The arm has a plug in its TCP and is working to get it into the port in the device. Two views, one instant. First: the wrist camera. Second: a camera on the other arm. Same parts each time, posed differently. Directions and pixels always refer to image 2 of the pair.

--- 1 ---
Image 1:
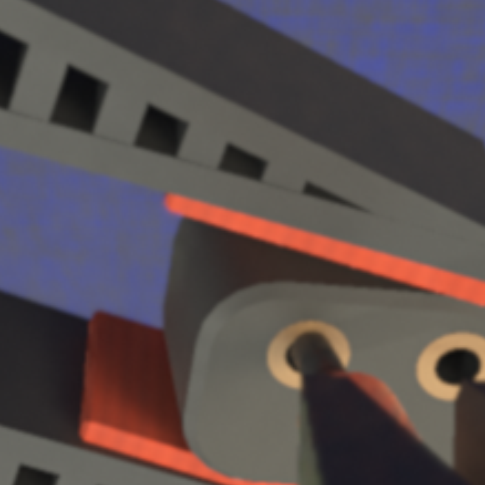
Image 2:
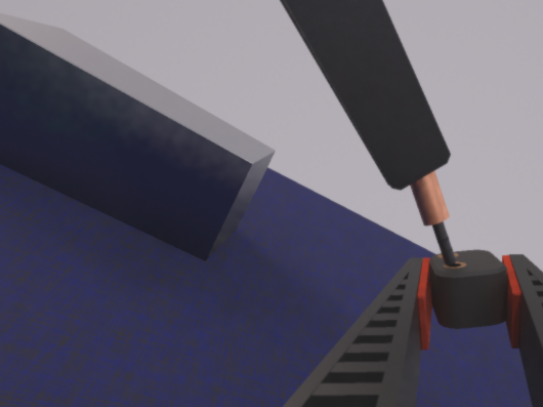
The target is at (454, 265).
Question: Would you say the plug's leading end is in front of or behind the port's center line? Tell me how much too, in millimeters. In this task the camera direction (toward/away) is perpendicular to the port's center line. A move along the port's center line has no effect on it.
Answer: 0.3 mm in front
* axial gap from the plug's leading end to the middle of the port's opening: 0.5 mm

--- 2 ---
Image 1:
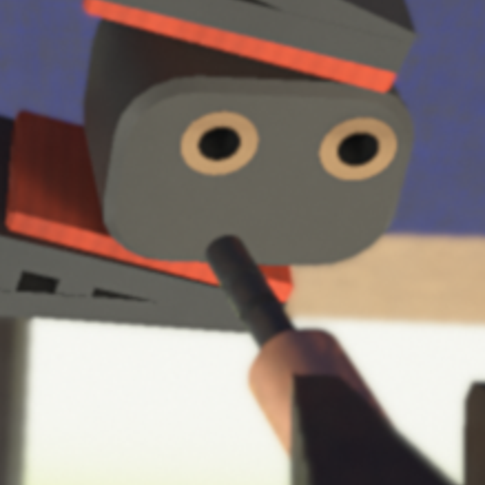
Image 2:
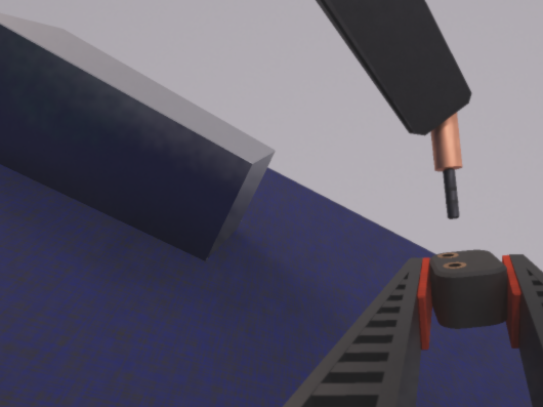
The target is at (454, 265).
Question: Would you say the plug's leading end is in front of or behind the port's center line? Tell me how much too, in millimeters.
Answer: 2.7 mm in front
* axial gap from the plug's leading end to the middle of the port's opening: 14.4 mm

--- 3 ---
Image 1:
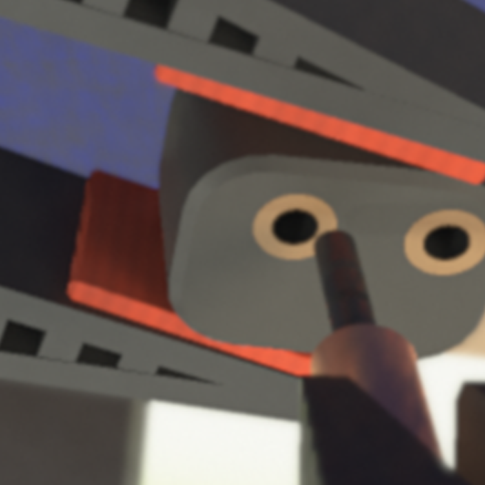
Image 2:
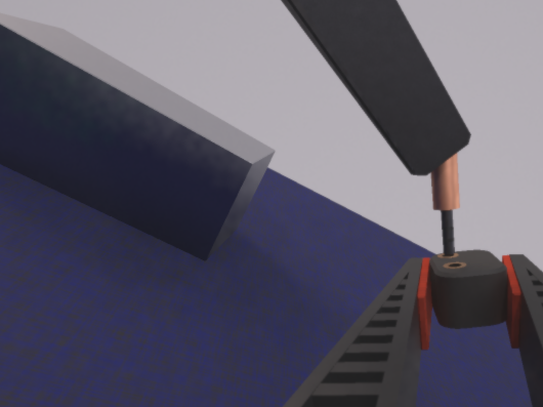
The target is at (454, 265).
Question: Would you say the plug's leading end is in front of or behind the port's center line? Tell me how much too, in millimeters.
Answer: 2.4 mm behind
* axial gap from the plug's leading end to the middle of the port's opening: 2.8 mm

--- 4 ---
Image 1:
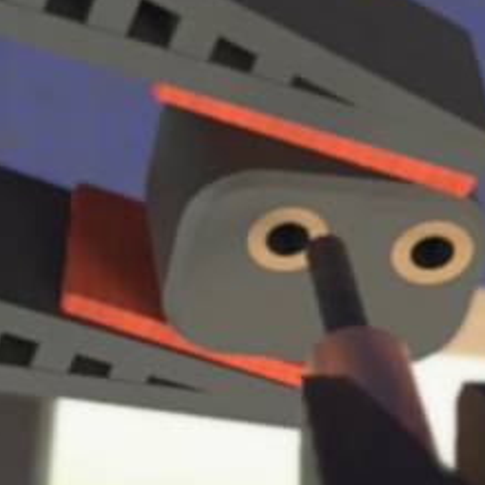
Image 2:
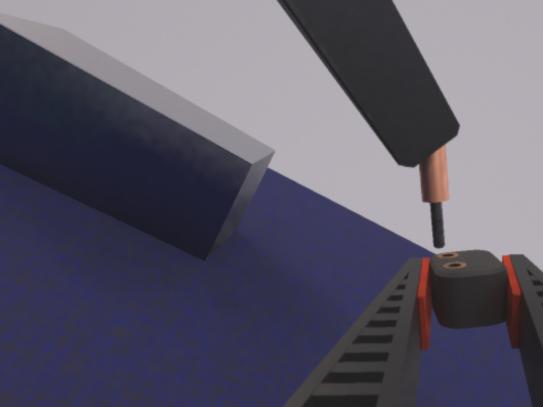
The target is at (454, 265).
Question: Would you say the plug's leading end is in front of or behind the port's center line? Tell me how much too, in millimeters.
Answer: 0.5 mm behind
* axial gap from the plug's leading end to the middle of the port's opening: 5.7 mm

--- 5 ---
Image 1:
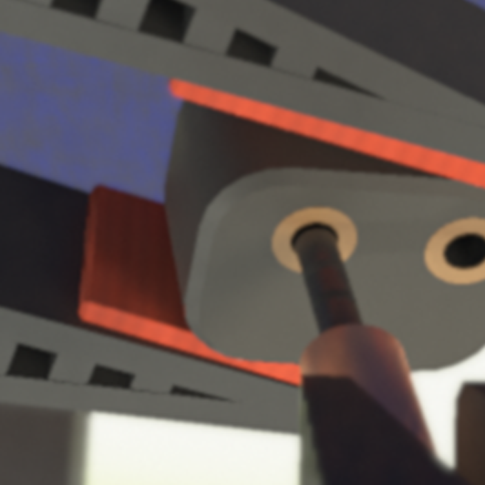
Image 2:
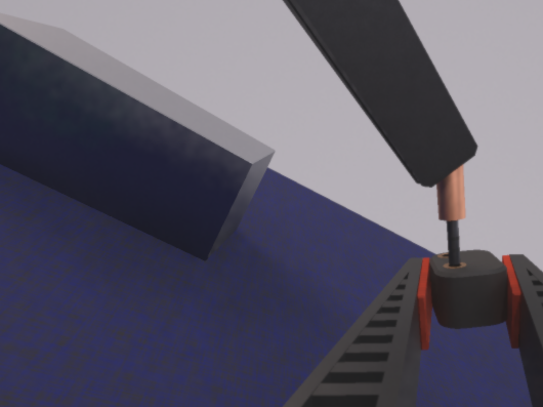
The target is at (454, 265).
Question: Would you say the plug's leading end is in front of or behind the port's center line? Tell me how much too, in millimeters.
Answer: 0.0 mm
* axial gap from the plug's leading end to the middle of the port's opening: 0.1 mm

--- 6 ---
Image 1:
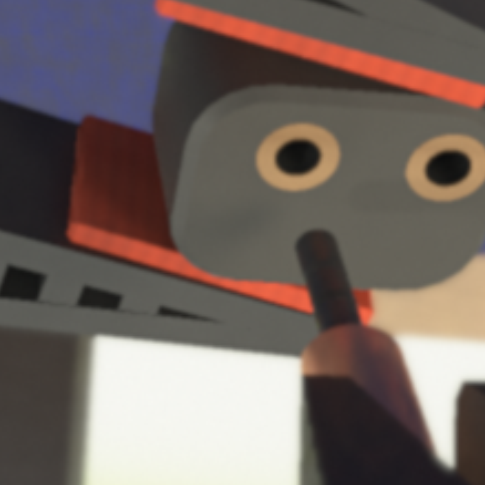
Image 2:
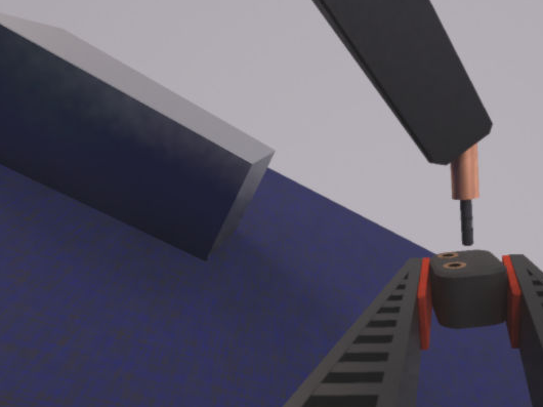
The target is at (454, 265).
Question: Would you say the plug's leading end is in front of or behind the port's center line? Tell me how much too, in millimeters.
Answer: 1.9 mm behind
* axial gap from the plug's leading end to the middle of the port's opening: 5.5 mm
